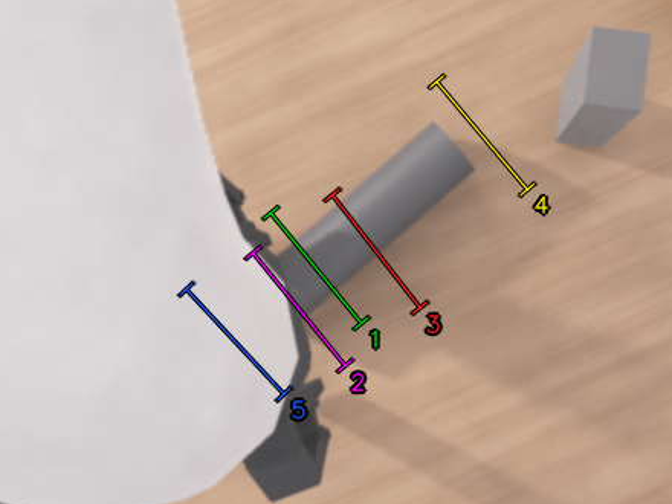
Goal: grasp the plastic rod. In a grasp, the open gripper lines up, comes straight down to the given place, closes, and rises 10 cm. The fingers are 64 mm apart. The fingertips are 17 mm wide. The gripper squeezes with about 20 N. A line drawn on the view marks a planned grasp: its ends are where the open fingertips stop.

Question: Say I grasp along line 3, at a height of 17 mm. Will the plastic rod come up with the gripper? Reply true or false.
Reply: true
